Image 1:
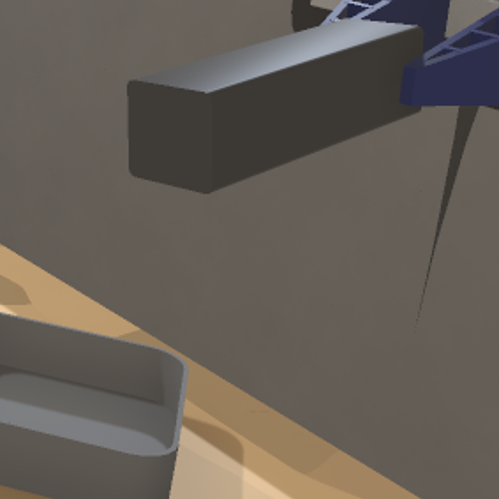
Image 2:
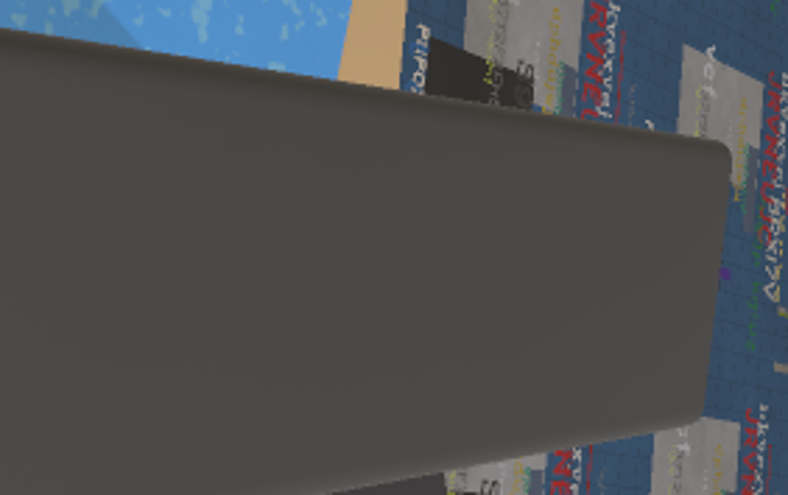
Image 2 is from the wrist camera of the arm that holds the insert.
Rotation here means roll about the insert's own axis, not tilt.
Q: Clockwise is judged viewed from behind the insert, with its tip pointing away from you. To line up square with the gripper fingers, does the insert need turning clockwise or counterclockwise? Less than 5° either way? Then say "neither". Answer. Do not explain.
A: counterclockwise
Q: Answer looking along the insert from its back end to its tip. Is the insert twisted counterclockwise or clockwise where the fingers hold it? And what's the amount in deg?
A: clockwise, 7.2°
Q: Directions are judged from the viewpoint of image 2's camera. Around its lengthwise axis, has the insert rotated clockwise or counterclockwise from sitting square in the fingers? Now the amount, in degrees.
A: clockwise, 7.2°
